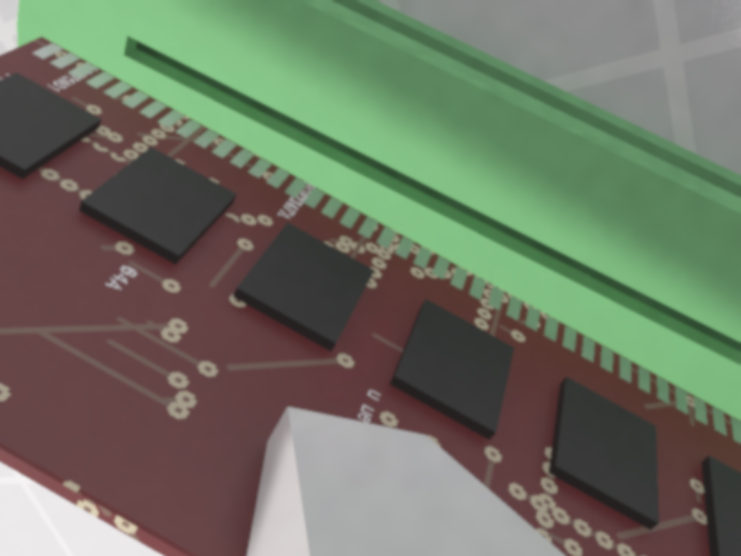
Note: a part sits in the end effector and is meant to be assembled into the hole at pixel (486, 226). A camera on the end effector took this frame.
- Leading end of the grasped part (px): (432, 258)
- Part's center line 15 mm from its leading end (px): (398, 340)
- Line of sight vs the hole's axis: 28°
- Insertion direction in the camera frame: [0.37, -0.55, 0.75]
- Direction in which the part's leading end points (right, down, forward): [0.34, -0.55, 0.77]
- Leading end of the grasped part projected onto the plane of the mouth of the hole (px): (456, 211)
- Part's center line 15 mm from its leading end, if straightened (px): (392, 341)
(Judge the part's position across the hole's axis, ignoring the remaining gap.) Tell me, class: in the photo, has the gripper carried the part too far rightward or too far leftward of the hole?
It has carried it too far leftward.
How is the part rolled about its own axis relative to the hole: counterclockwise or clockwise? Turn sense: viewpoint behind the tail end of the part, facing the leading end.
Clockwise
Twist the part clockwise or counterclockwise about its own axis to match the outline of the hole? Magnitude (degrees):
Counterclockwise, 3°
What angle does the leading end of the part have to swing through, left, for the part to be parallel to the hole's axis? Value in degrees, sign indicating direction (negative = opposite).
-2
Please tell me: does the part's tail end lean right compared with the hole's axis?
Yes
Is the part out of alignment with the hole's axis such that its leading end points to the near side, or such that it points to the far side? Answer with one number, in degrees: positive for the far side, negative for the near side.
2
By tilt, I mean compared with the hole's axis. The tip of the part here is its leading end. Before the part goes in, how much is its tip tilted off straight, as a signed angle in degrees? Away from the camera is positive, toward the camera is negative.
+2°
